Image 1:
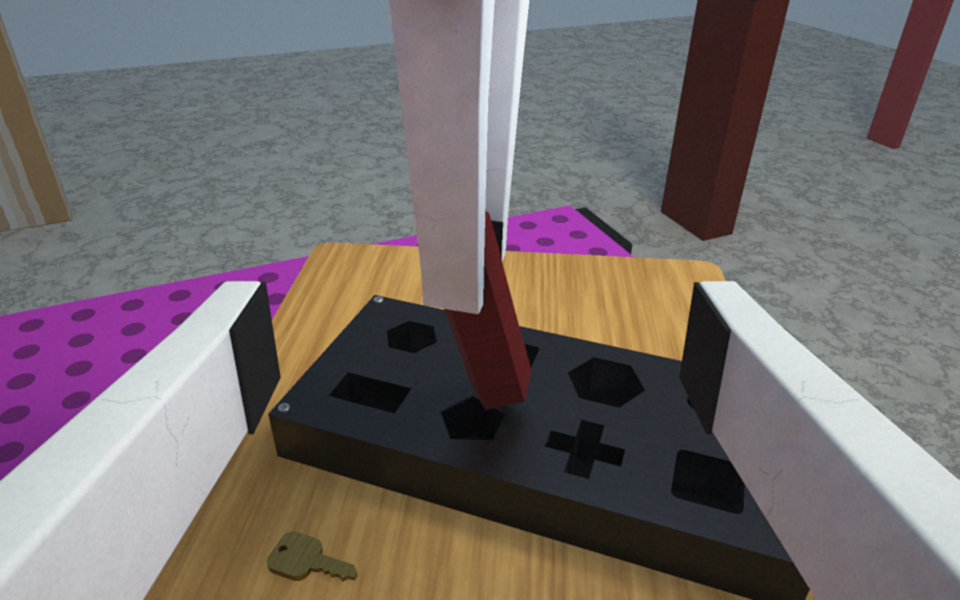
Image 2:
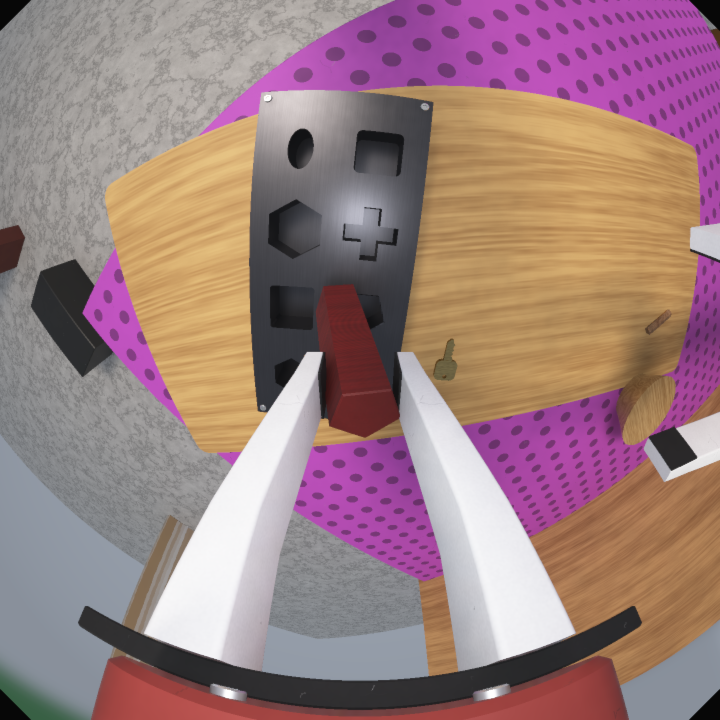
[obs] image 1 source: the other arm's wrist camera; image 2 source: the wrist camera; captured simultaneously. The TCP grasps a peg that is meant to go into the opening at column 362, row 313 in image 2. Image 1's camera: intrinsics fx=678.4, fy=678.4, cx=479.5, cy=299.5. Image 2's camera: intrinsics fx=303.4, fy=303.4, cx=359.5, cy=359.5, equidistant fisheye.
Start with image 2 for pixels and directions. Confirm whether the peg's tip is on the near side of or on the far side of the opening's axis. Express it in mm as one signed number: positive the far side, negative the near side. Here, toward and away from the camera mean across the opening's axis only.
-9.2
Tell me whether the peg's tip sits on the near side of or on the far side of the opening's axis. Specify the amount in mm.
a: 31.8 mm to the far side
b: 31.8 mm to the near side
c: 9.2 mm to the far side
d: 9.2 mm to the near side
d
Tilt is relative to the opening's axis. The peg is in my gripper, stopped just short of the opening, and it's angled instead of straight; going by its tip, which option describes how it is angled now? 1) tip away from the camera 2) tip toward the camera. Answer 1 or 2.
2
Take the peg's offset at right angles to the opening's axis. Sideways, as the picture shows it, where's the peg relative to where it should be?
Too far left
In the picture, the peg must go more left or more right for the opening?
More right
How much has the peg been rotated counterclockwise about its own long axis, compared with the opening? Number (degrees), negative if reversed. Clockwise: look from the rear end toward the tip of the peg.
5
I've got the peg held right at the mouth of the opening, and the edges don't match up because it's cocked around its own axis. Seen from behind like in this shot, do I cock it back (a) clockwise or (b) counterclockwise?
a
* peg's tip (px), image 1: (502, 386)
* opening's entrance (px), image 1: (472, 418)
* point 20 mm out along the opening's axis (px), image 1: (472, 387)
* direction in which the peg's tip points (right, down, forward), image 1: [0.23, 0.74, 0.64]
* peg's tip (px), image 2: (338, 302)
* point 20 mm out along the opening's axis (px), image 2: (362, 323)
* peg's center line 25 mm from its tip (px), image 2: (343, 322)
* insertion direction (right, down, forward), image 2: [0.00, -0.46, 0.89]
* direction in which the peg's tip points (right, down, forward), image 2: [-0.17, -0.62, 0.77]
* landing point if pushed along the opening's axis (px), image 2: (339, 298)
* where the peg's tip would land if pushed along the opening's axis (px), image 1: (501, 401)
